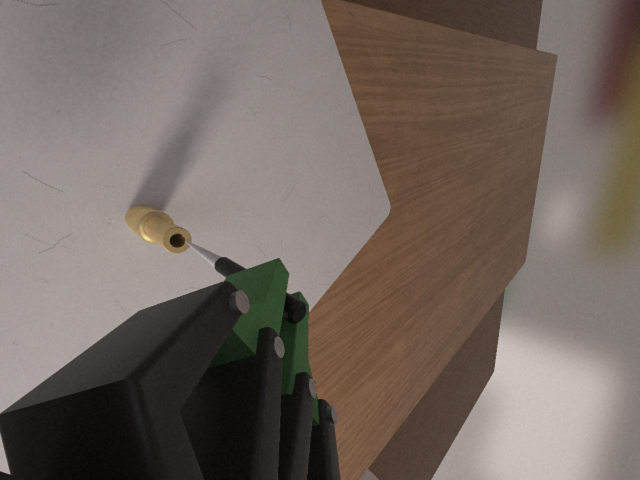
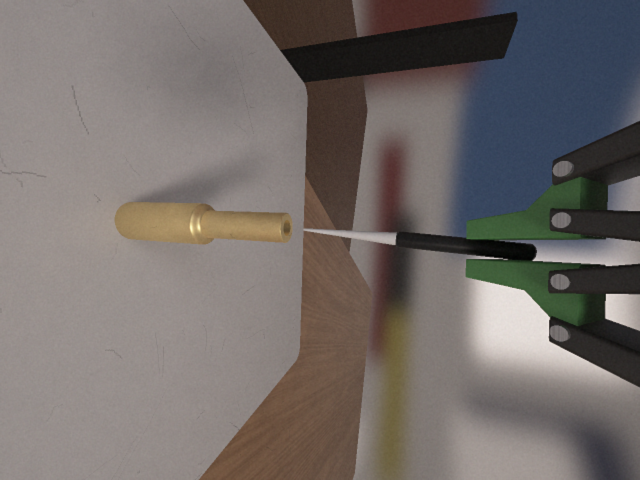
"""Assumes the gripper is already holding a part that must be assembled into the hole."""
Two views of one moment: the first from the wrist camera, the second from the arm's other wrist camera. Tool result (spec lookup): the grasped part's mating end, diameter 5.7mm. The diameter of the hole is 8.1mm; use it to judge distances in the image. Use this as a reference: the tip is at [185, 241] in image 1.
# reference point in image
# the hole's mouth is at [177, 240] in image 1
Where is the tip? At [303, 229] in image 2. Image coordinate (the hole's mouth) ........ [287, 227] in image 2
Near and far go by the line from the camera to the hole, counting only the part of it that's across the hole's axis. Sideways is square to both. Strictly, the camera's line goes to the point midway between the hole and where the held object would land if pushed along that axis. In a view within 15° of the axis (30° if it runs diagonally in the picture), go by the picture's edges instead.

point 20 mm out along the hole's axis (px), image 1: [189, 247]
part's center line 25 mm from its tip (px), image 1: [203, 252]
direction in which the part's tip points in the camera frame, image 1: [-0.69, -0.23, 0.69]
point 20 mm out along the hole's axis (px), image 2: [325, 229]
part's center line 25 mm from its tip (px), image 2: [353, 234]
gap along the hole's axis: 8 mm
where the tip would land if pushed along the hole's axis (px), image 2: [288, 228]
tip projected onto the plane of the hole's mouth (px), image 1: [181, 238]
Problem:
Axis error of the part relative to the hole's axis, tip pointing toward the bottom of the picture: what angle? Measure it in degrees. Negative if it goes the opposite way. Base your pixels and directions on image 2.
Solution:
-3
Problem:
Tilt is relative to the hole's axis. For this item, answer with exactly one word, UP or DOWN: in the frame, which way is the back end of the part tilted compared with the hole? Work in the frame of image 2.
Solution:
DOWN
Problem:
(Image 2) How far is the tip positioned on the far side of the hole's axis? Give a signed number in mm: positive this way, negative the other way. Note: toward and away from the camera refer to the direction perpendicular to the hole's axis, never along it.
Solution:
2
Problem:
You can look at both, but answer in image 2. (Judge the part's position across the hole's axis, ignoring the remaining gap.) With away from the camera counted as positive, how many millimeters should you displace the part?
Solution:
-2 mm
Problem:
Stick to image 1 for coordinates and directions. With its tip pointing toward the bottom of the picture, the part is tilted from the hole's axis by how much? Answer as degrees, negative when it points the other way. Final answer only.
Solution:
-1
